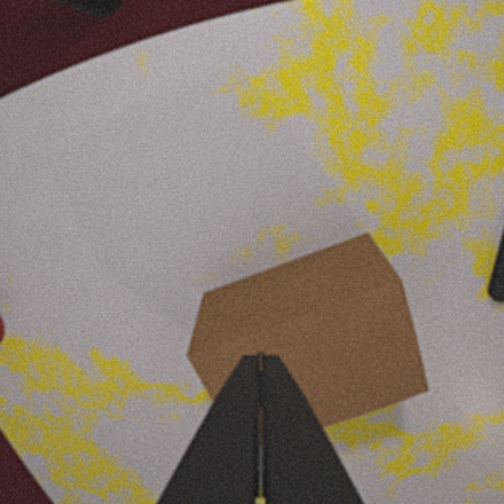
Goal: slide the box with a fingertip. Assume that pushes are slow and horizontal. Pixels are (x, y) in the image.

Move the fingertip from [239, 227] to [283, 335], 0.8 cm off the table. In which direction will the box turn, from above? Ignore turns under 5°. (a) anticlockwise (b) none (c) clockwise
a

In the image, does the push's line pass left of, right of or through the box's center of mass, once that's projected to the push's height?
Left of it

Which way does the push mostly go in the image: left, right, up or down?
down
